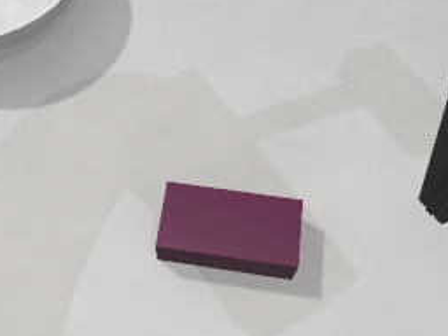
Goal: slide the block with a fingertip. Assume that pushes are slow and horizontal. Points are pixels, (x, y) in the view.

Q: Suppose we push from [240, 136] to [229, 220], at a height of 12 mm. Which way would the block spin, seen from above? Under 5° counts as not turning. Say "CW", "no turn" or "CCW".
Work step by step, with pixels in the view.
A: In the view, it goes mostly down.
The center of mass is at [228, 230].
The push's line passes through the center of mass.
Pushing down, through the center of mass, slides it with almost no turn.
Answer: no turn
